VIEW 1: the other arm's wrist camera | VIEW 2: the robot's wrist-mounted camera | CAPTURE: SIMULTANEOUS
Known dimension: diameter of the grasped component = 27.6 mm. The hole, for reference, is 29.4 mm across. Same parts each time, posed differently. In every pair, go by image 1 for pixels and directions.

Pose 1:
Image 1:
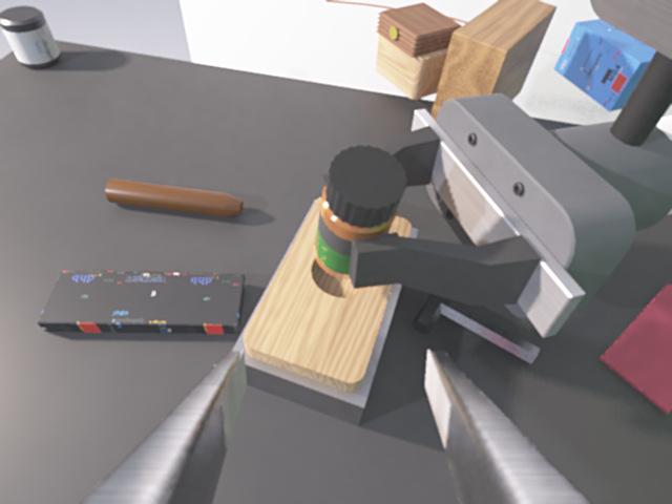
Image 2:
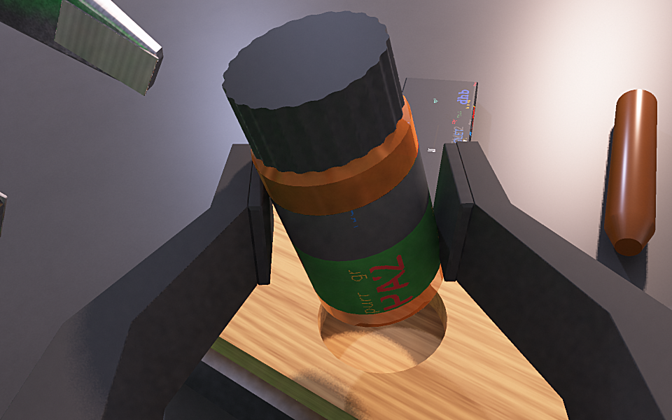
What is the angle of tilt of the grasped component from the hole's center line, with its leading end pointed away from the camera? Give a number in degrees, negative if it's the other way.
+10.2

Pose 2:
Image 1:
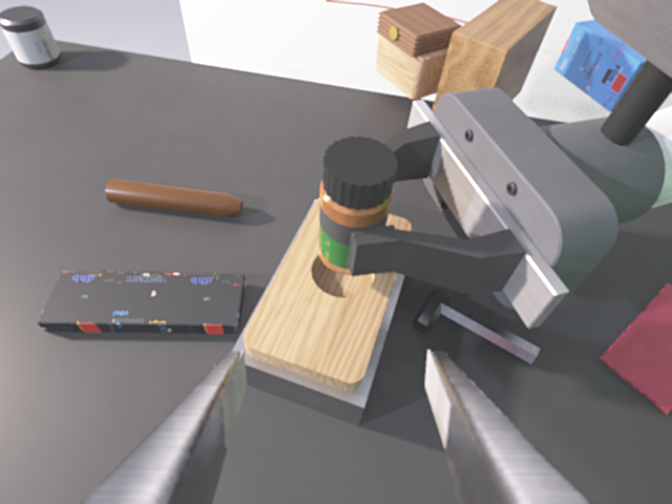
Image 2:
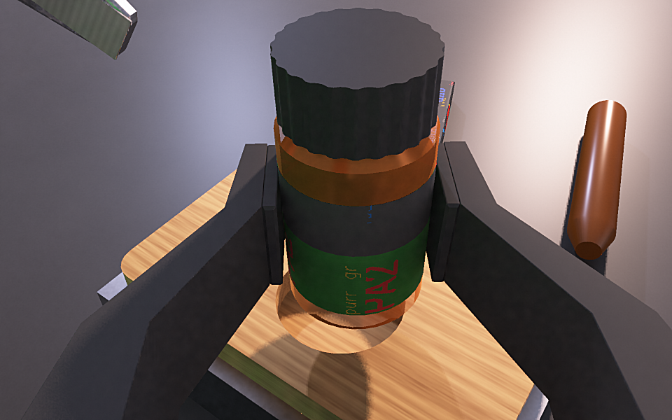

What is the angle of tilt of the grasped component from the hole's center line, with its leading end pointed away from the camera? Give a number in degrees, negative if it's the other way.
+2.0

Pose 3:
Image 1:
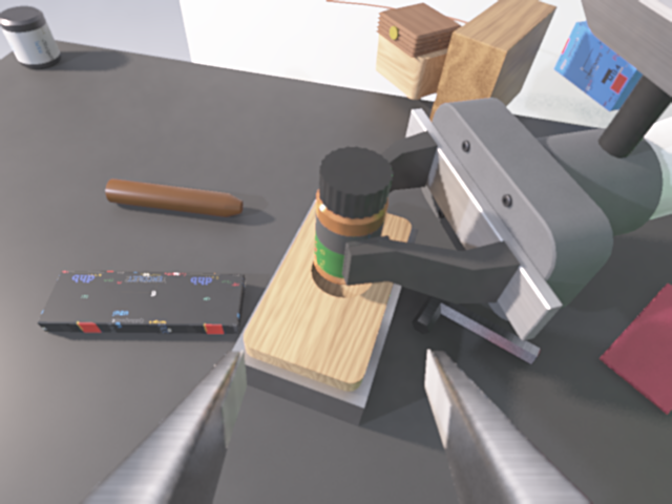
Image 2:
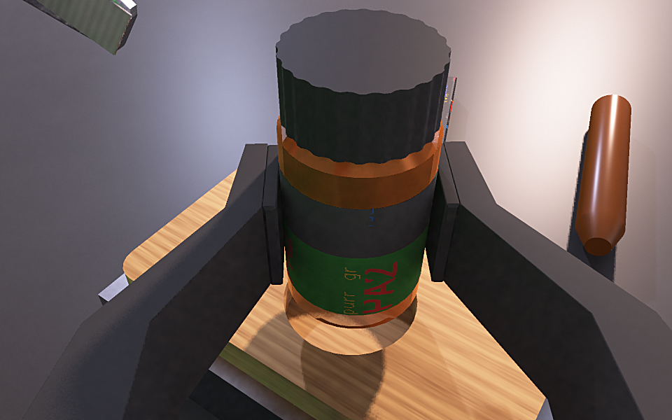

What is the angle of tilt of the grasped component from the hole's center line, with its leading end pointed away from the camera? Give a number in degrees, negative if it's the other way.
0.0

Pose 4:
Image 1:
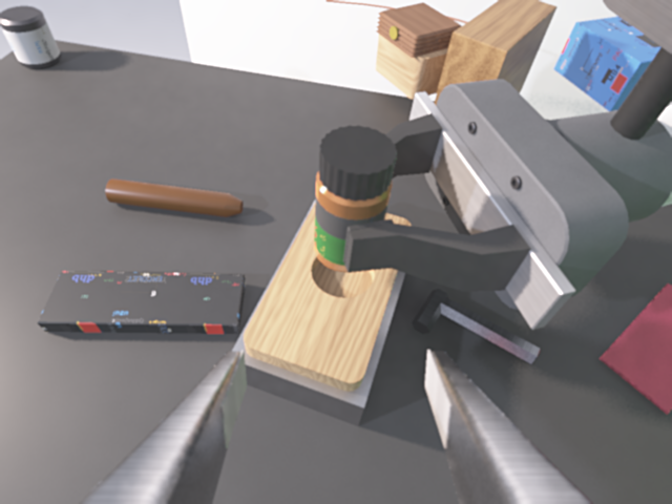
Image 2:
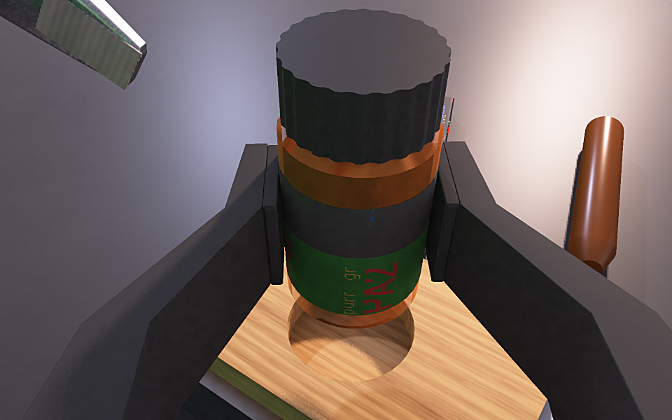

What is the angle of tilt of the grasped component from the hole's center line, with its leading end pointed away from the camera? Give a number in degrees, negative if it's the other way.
0.0

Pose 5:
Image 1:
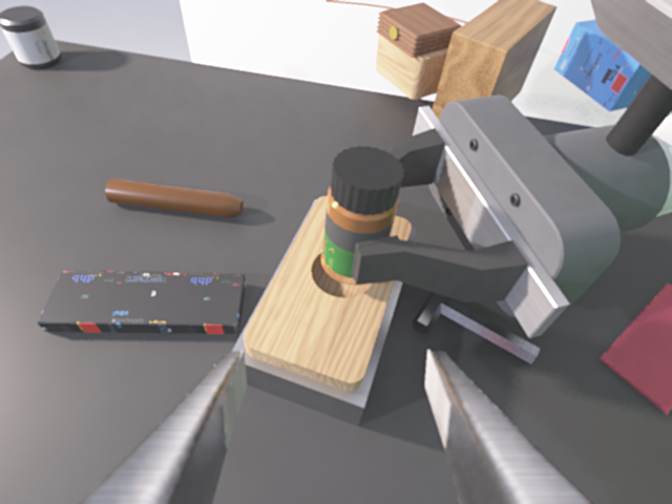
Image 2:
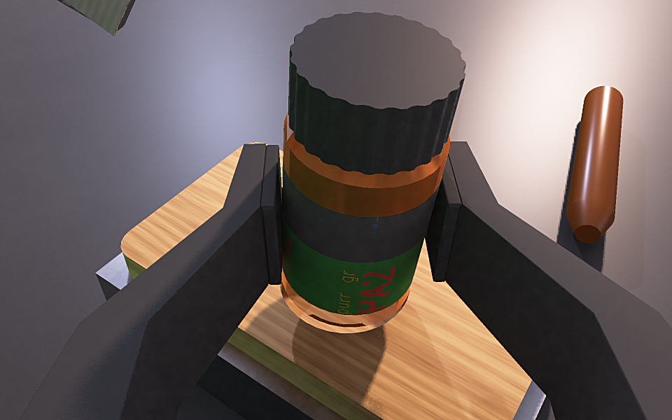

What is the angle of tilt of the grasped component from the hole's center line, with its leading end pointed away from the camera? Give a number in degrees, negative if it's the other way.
-3.5

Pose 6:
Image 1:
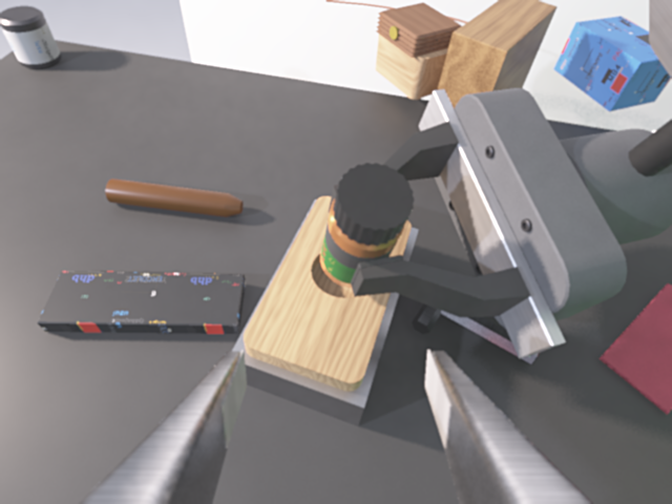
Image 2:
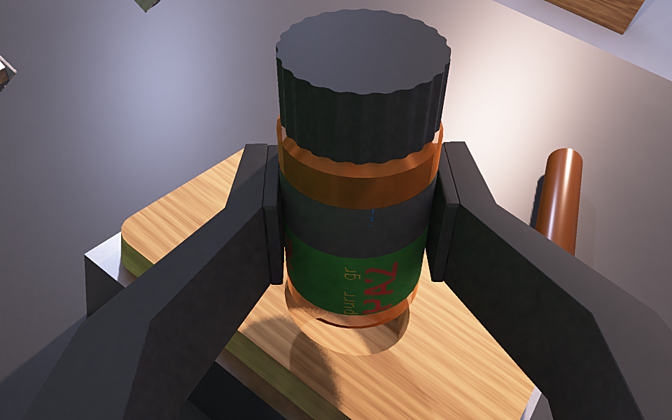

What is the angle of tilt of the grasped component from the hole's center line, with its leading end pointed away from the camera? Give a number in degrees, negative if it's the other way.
+13.4
